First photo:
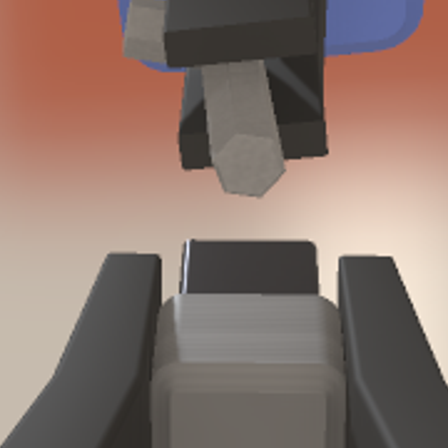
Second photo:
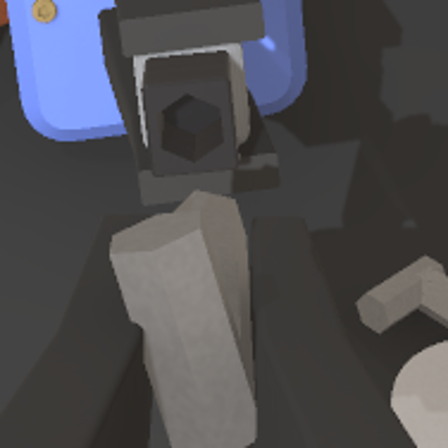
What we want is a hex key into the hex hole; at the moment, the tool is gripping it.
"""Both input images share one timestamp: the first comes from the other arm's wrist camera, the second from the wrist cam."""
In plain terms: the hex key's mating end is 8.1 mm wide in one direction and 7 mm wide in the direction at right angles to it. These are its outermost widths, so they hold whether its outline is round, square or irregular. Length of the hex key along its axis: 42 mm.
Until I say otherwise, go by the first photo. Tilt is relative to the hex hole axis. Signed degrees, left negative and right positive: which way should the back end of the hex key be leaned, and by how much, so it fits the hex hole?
+4.1°
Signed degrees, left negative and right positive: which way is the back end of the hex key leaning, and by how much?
-4.1°
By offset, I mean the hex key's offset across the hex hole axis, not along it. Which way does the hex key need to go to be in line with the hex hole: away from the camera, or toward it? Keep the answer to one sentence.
It needs to go toward the camera.
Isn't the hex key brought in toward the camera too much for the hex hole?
No
